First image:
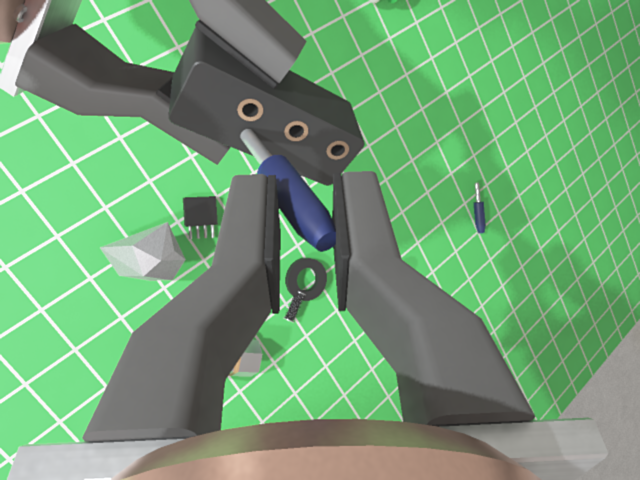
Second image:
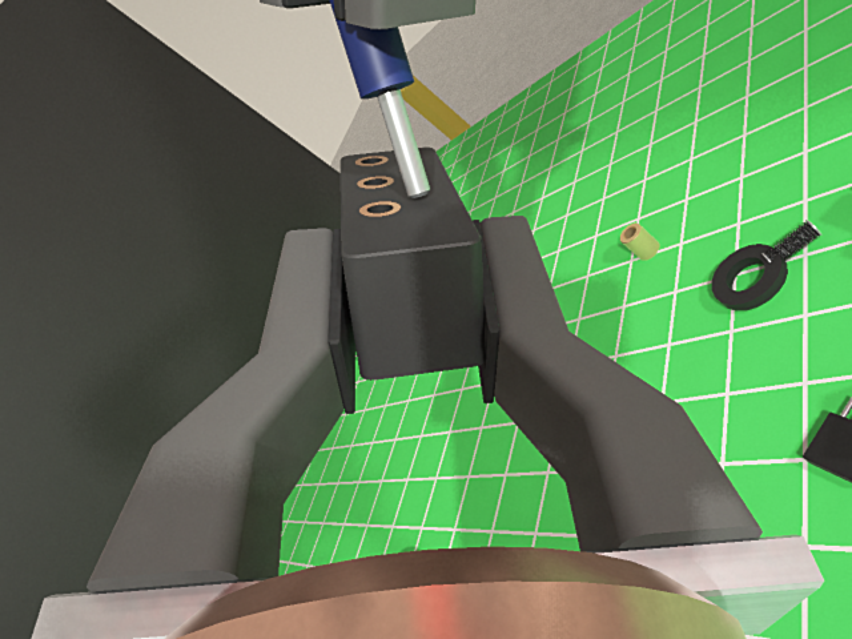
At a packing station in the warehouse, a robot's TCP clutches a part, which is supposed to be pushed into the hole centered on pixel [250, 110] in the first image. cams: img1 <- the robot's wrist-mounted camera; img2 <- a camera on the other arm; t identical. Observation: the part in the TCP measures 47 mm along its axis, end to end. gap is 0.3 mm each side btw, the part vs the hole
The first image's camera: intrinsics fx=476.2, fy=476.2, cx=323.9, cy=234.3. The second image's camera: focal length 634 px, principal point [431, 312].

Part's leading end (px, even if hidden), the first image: [246, 133]
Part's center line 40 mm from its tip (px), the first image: [313, 222]
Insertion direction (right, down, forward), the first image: [-0.16, -0.73, 0.66]
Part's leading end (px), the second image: [420, 196]
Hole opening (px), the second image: [380, 208]
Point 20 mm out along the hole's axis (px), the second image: [365, 84]
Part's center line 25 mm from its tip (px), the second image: [374, 46]
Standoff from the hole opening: 0.6 mm
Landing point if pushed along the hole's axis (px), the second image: [420, 199]
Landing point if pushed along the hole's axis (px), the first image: [246, 132]

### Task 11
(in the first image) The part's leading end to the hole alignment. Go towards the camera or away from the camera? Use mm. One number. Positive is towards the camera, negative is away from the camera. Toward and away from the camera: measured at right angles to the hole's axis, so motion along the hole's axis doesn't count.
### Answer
7.3

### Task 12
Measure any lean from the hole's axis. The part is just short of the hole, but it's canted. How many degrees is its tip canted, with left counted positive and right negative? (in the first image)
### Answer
+20°

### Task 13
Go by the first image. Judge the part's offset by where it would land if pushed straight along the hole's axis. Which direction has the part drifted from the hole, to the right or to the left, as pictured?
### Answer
It has drifted to the left.
